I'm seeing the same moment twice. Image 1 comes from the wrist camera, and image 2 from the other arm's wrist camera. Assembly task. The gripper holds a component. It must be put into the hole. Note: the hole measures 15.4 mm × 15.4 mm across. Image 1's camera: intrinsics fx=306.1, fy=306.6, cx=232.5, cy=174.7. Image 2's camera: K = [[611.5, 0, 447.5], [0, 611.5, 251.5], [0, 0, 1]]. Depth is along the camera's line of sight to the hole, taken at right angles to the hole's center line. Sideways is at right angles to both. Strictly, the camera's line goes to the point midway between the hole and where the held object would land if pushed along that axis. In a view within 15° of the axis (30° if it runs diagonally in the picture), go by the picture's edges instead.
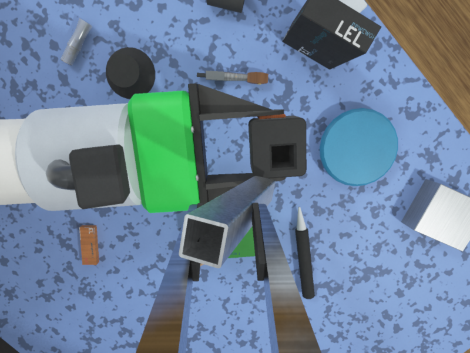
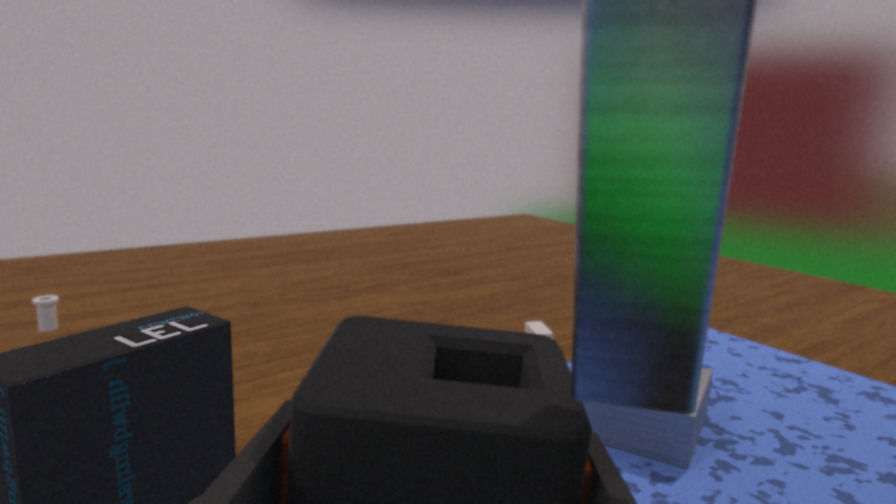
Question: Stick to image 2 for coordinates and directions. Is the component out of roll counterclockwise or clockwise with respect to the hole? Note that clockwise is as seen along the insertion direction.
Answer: clockwise
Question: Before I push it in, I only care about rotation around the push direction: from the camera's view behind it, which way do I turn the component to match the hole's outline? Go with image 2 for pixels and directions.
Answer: Counterclockwise
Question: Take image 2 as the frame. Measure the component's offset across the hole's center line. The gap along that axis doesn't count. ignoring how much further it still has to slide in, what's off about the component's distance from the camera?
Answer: it's too close
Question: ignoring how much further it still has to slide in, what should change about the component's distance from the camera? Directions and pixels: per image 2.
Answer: make it farther
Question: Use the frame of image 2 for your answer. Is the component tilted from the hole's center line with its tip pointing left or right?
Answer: right
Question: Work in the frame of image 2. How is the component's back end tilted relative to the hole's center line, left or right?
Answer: left
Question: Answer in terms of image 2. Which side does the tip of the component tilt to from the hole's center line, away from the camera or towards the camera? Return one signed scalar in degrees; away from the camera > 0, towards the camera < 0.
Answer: +17
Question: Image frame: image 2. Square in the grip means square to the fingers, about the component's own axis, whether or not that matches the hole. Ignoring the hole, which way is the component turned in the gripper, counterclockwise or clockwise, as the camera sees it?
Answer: It's turned clockwise in the gripper.
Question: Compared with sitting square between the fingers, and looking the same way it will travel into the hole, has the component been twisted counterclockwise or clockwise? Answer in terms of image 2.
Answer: clockwise
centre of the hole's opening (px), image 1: [283, 157]
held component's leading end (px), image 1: [262, 188]
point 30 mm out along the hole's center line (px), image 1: [291, 166]
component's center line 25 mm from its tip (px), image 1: [255, 194]
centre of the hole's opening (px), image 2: [481, 359]
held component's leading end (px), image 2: [632, 369]
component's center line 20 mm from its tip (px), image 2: [643, 235]
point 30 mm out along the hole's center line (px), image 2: [502, 174]
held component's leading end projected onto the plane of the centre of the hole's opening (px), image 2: [623, 418]
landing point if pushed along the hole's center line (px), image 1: [261, 185]
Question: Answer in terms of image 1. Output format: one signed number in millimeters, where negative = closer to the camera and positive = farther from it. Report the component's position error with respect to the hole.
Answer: 10.5
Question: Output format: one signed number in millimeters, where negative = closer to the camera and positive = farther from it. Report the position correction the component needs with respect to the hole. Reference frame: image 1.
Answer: -10.5
